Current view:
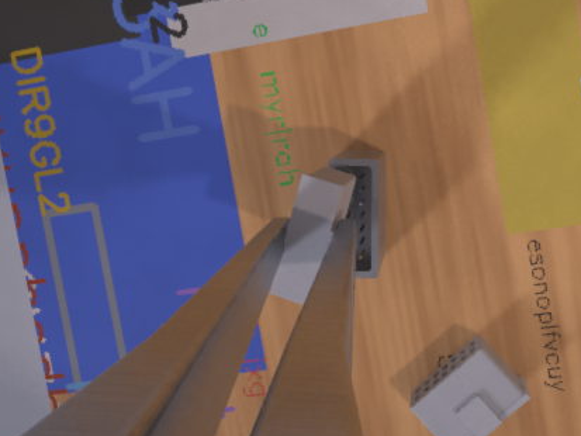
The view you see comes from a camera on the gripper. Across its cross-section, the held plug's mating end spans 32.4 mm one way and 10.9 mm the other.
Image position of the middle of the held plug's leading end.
(326, 221)
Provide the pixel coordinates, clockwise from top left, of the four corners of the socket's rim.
(334, 165), (371, 166), (371, 271), (334, 270)
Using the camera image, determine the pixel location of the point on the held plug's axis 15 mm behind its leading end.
(313, 233)
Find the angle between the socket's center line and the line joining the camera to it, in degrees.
16°
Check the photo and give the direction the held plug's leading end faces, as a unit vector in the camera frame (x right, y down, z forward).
[0.14, -0.04, 0.99]
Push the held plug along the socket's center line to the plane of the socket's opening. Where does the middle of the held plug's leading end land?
(328, 219)
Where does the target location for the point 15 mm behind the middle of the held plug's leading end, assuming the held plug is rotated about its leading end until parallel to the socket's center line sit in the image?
(315, 234)
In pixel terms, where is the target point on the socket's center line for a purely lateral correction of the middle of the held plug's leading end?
(351, 220)
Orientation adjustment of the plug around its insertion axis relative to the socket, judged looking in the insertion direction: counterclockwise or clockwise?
counterclockwise
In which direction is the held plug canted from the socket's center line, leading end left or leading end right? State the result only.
Right
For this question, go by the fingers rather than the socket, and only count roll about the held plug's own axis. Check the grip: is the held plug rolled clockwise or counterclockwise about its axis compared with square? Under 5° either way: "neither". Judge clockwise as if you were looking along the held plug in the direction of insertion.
Clockwise
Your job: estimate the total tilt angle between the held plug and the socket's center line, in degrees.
2°
